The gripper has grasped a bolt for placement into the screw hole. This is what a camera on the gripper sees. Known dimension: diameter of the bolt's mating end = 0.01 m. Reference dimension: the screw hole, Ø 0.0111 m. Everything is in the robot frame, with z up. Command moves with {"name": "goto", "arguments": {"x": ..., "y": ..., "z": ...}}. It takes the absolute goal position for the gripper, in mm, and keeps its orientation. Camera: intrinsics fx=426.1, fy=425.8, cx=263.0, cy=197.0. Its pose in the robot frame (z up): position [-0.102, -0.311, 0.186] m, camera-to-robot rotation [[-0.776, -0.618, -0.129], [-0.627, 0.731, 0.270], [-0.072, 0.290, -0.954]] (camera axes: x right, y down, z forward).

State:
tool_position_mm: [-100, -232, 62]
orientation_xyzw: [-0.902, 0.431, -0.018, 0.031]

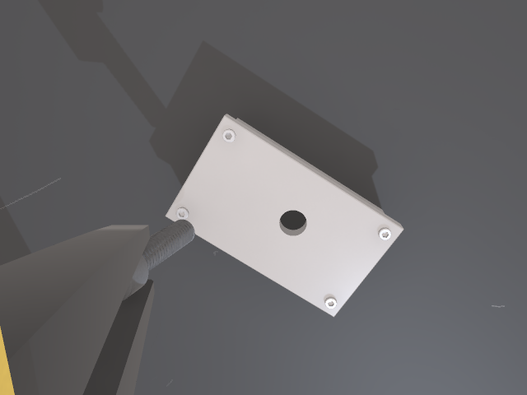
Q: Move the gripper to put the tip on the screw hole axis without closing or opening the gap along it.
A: {"name": "goto", "arguments": {"x": -132, "y": -259, "z": 62}}
